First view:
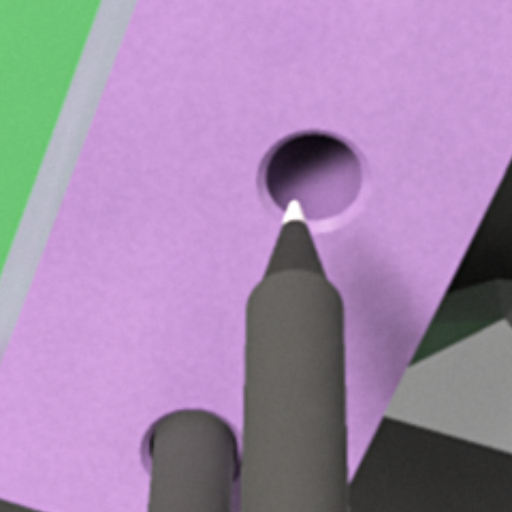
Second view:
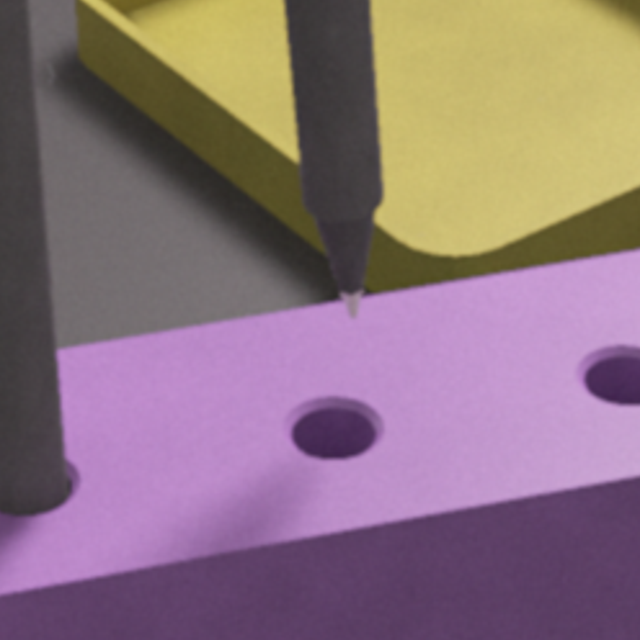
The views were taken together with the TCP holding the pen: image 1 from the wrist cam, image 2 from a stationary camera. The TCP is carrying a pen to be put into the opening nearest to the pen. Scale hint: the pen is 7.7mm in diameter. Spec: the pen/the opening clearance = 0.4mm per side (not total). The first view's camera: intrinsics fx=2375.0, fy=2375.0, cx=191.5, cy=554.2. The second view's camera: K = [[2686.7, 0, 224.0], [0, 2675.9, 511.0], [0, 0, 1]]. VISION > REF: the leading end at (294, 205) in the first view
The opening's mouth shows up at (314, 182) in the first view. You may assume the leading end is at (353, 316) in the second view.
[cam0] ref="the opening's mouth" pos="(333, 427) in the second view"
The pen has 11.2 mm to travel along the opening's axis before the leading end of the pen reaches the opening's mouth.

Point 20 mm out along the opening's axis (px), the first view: (314, 297)
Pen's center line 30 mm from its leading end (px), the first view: (294, 432)
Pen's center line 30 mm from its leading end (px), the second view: (332, 62)
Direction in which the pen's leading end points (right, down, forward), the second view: [0.10, 0.71, 0.70]
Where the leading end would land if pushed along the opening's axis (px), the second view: (352, 405)
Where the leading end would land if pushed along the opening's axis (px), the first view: (295, 144)

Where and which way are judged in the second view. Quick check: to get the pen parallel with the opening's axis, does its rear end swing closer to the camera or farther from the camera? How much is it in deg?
Farther, 4°

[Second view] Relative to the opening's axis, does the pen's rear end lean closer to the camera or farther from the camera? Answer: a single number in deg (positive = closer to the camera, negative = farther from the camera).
4

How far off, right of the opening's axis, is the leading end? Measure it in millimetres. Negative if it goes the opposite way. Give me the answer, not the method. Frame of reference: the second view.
1.9

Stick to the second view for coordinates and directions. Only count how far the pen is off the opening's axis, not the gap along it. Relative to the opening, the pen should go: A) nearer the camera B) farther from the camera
A

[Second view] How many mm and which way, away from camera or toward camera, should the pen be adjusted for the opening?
3.5 mm toward the camera.

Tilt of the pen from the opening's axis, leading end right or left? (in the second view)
Right

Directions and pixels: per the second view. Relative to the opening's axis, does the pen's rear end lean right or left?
Left
